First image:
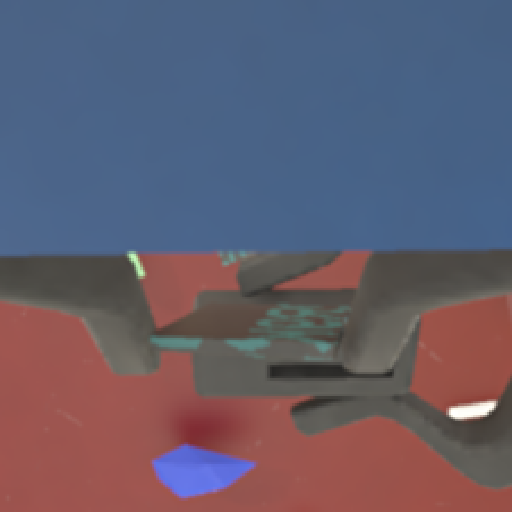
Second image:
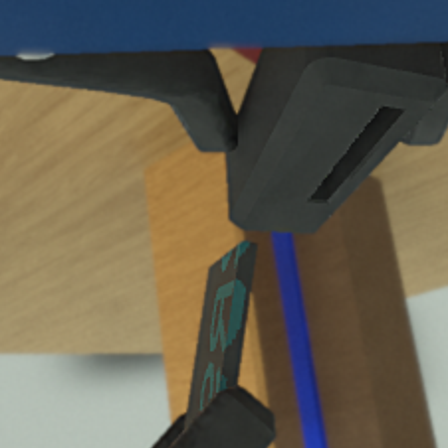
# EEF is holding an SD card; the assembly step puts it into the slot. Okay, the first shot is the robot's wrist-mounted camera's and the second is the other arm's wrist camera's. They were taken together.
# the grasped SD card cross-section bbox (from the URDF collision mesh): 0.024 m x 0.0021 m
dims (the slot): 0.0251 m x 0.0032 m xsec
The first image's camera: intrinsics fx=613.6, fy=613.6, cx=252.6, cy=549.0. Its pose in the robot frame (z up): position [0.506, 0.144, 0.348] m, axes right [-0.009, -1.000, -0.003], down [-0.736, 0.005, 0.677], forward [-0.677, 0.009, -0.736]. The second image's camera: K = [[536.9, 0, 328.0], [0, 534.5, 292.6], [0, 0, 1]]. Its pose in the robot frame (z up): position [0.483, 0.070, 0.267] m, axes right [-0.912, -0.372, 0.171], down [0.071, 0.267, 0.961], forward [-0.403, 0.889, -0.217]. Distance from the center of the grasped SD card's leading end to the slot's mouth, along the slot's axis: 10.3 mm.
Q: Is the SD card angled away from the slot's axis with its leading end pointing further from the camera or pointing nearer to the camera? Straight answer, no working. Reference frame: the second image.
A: nearer
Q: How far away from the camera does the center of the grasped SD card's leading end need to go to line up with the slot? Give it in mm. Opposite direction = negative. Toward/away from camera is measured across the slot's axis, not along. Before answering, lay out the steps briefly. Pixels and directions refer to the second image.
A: The second image: leading end at (229, 256), slot at (351, 163)
The first image: leading end at (278, 311), slot at (331, 372)
Let g be the gap along the axis, d the offset away from the second image's camera, and s the offset to the right in the second image
s ≈ -17.8 mm
In the second image it looks 10.5 mm out along the axis: 0.88 g + 0.47 d + 0.06 s = 10.5
In the first image it looks -5.7 mm across the axis (right is positive): -1.0 d + 0.02 s = -5.7
Solving: g = 10.3 mm, d = 5.3 mm
Answer: -5.3
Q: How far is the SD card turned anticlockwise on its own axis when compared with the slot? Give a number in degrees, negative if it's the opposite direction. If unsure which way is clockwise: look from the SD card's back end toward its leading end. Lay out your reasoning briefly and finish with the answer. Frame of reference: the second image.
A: Across its leading end, its midline runs from (222, 254) to (237, 257)
Matched to the slot, that would run from (222, 254) to (237, 257)
So it's rolled about 0°
Answer: 0
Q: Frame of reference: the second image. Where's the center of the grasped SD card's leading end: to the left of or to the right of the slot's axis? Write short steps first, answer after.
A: Leading end at (229, 256), slot at (351, 163)
Gap along the axis ≈ 10.3 mm
Pushed straight in, it lands at (226, 189)
Its miss has a component of 126.2 px to the left
Scale that way ≈ 7.09 px/mm
Offset = 126.2 / 7.09 = 17.8 mm
Answer: left
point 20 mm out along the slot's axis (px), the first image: (343, 416)
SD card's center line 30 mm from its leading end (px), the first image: (242, 344)
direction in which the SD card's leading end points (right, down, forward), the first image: [0.19, -0.48, 0.86]
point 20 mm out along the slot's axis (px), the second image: (367, 303)
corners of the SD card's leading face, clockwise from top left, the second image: (208, 266), (241, 239), (258, 243), (221, 268)
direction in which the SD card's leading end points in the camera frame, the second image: [0.12, -0.98, 0.14]
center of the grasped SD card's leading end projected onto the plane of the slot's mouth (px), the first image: (276, 294)
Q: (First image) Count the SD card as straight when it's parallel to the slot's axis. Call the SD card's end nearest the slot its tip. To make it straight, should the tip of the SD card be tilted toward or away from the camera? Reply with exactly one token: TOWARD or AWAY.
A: TOWARD
